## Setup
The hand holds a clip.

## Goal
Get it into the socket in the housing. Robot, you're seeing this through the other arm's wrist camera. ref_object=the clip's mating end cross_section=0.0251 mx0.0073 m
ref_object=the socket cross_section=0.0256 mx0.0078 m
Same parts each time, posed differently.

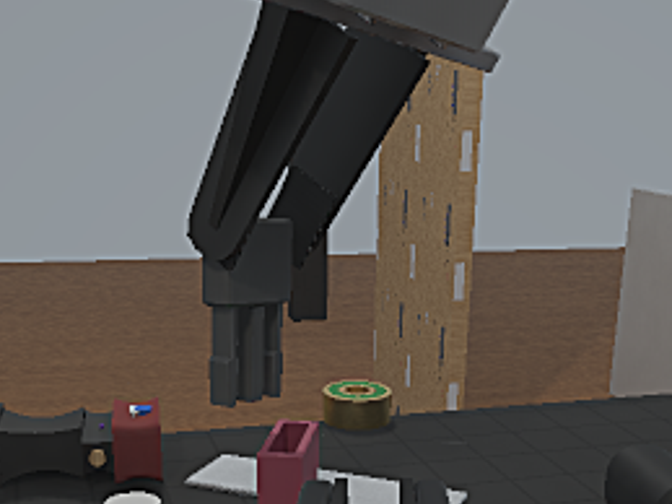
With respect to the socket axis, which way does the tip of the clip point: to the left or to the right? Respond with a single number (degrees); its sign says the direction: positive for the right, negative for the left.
-1.6
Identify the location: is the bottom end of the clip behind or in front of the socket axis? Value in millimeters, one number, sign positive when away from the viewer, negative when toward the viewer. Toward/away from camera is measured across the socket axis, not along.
1.6
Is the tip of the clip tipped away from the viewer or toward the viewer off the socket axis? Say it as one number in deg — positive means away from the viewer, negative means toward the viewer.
-6.8
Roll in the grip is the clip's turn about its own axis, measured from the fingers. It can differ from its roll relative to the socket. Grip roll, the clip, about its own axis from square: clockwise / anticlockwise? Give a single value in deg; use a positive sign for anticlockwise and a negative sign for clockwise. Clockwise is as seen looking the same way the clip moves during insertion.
0.0
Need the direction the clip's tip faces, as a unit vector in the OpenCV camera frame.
[-0.05, 0.97, 0.23]

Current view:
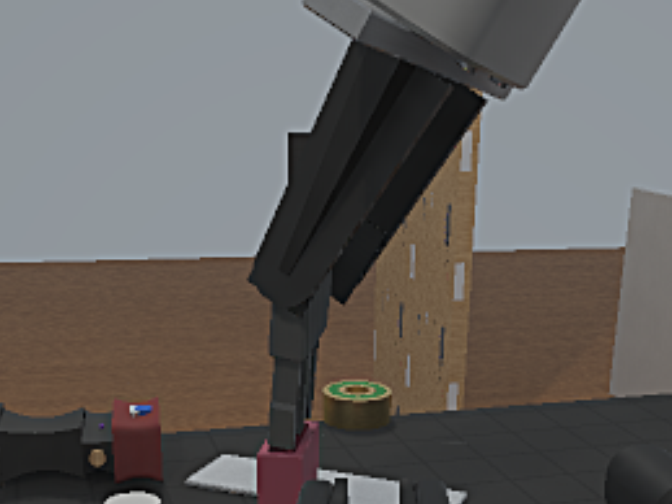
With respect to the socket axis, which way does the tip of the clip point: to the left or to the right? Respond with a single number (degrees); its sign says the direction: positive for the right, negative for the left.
-4.8
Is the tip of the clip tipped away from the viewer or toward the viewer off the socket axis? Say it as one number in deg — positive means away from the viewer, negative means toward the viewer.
8.1
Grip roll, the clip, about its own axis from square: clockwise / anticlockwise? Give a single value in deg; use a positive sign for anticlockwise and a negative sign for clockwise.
10.4
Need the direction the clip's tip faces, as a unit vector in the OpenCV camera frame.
[-0.13, 0.88, 0.46]

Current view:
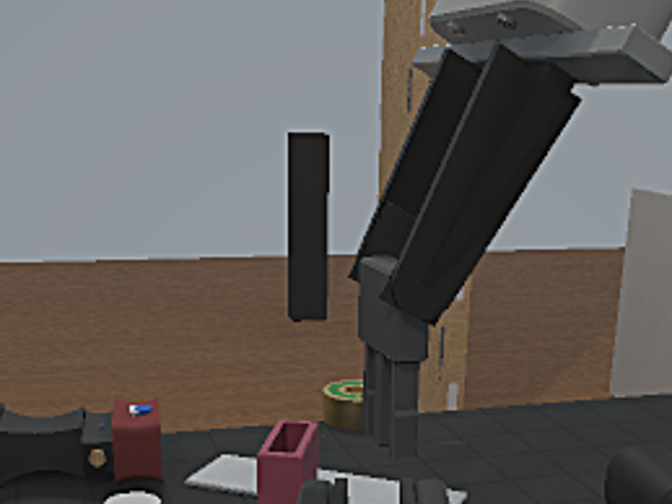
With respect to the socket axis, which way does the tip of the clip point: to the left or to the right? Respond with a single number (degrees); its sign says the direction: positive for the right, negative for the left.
0.0
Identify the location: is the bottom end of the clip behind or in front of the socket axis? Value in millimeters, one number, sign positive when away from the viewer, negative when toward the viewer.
-4.6
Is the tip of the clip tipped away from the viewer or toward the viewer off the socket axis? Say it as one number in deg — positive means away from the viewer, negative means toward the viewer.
0.0
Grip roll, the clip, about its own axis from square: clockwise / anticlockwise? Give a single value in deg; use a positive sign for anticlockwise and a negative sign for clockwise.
5.4
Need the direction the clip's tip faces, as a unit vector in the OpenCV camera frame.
[-0.03, 0.94, 0.35]

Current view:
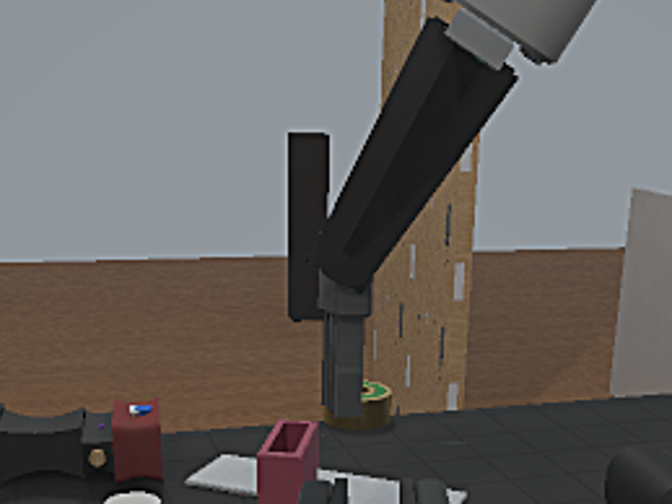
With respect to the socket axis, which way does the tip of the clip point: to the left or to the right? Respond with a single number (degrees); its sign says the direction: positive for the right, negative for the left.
-1.2
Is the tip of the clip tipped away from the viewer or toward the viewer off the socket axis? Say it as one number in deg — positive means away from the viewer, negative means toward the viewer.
-9.3
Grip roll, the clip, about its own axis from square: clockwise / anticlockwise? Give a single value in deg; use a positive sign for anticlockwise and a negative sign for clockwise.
18.3
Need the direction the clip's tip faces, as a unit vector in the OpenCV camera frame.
[-0.04, 0.98, 0.19]
